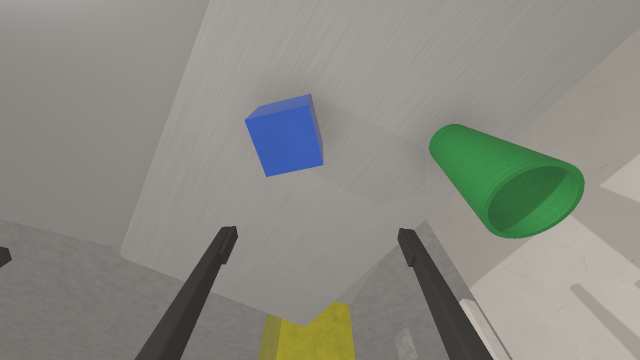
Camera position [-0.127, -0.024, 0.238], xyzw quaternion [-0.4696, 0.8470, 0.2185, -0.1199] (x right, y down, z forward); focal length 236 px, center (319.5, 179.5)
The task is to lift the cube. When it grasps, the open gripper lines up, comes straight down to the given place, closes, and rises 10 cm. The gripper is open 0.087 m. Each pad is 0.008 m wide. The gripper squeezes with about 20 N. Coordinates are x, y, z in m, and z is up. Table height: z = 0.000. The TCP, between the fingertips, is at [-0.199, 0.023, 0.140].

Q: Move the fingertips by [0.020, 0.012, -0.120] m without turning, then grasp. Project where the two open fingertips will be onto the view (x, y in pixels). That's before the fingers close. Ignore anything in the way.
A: [252, 138] and [343, 140]

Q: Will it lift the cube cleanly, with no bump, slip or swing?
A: Yes

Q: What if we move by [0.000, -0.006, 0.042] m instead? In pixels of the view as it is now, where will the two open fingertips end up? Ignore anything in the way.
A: [215, 298] and [445, 301]

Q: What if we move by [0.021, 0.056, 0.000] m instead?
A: [137, 247] and [291, 249]

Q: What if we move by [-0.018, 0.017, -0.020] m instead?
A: [246, 238] and [377, 240]

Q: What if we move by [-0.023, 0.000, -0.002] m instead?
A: [264, 253] and [412, 255]

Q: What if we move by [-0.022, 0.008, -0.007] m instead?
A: [255, 252] and [397, 254]

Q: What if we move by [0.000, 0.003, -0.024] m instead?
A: [245, 207] and [382, 209]

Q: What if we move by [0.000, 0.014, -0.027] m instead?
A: [234, 211] and [366, 213]

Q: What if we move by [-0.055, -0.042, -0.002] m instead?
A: [354, 260] and [498, 262]
